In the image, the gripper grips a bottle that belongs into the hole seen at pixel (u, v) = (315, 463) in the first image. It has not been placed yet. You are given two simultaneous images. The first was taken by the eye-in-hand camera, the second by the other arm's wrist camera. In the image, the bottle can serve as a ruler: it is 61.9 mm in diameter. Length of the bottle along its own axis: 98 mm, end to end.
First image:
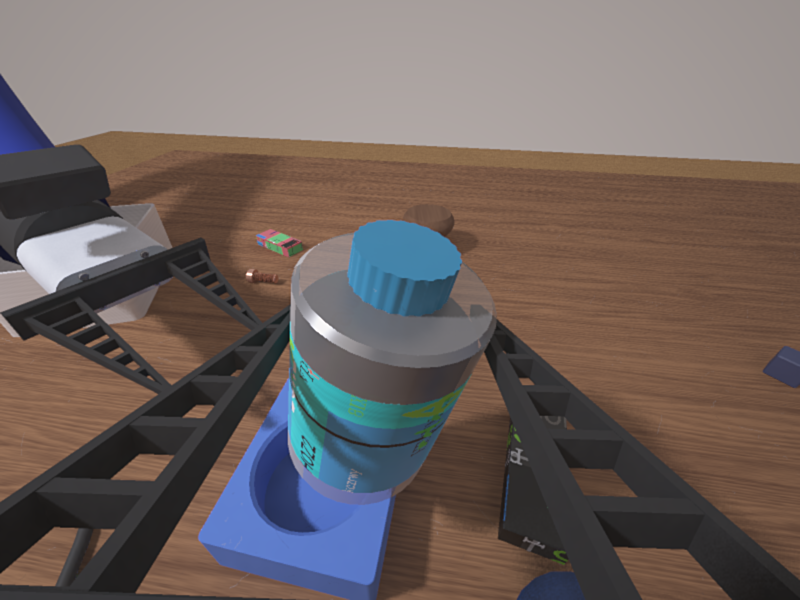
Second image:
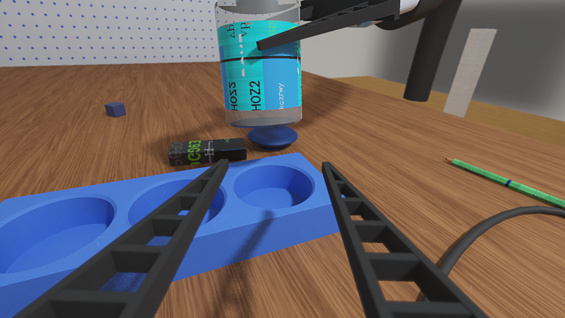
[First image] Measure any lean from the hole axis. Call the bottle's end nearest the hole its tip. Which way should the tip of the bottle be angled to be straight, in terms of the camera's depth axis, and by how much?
Toward the camera, 5°
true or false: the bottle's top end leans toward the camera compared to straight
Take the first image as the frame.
true
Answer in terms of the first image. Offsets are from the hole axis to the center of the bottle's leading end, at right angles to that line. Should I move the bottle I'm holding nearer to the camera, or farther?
I should move it farther.
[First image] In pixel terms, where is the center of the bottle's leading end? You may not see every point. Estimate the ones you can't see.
[359, 431]
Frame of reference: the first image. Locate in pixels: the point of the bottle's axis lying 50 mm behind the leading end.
[378, 360]
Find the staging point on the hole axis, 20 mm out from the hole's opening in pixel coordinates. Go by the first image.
[310, 443]
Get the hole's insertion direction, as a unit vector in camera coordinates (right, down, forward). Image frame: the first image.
[-0.01, 0.80, 0.60]
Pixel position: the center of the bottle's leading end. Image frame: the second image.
[264, 121]
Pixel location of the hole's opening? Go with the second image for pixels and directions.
[273, 182]
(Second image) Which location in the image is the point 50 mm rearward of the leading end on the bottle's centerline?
[260, 57]
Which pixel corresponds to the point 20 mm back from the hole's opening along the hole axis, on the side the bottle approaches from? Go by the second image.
[273, 160]
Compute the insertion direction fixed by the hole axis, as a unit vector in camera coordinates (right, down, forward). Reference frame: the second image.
[-0.03, 0.89, 0.46]
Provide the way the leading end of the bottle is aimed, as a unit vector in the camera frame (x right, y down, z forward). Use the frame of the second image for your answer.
[0.04, 0.96, 0.29]
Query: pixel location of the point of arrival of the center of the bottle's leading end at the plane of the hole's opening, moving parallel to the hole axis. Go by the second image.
[264, 166]
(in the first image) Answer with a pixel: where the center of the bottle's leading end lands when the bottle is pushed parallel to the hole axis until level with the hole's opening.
[363, 477]
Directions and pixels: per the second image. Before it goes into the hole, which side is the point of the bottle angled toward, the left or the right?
It's angled toward the right.
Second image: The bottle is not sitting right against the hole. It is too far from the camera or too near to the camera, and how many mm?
Too far from the camera, by 26.3 mm.
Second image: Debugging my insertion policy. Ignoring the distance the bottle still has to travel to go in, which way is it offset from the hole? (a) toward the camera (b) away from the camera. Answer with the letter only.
b
